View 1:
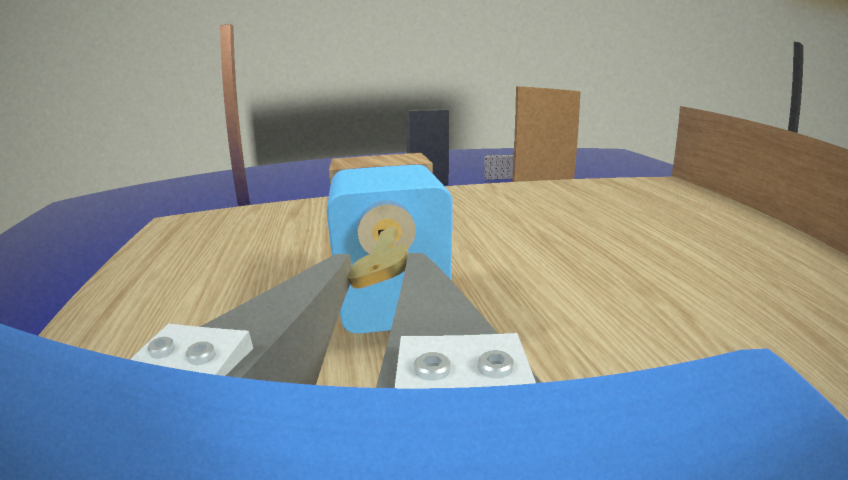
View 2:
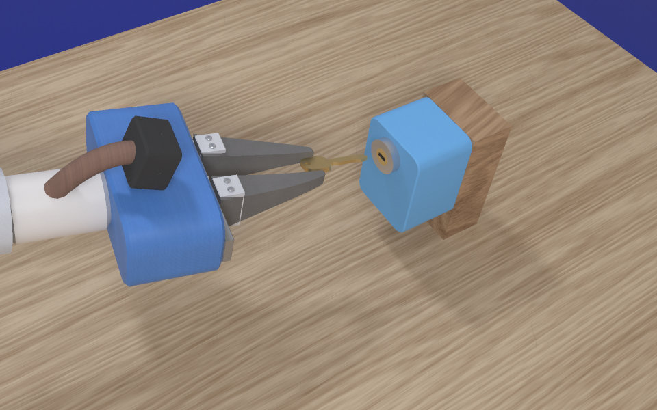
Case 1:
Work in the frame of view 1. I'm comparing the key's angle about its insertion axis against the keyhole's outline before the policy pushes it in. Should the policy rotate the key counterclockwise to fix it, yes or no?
No.
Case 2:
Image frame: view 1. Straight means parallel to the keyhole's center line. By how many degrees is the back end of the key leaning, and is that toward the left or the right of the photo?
10°, toward the left.
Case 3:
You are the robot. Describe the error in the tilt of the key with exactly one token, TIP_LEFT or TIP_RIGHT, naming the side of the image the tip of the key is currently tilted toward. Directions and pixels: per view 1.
TIP_RIGHT
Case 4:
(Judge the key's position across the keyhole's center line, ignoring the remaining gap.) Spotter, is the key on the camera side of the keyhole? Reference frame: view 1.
Yes
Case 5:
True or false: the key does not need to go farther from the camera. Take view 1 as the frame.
False
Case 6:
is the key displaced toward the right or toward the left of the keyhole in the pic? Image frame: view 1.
toward the right
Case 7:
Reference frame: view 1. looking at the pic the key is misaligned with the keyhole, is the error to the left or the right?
to the right
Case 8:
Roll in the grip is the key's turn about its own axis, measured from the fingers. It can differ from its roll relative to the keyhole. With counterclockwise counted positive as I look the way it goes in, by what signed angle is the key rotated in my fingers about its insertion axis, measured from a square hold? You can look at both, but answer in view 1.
19°
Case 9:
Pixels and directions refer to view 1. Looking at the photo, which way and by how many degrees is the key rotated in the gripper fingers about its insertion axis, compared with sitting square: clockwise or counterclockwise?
counterclockwise, 19°
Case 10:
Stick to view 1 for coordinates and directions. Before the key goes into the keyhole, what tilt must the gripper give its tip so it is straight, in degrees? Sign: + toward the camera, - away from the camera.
+8°
